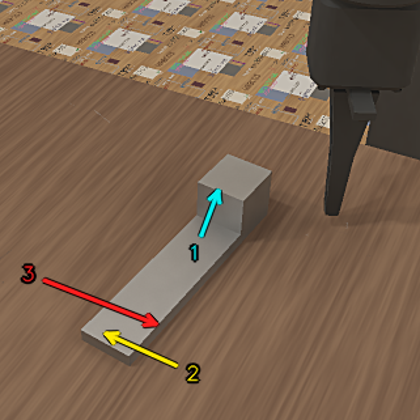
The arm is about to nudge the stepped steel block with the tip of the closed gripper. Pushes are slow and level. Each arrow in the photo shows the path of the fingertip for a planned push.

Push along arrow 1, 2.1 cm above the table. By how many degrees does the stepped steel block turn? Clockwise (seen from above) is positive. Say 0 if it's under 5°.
0
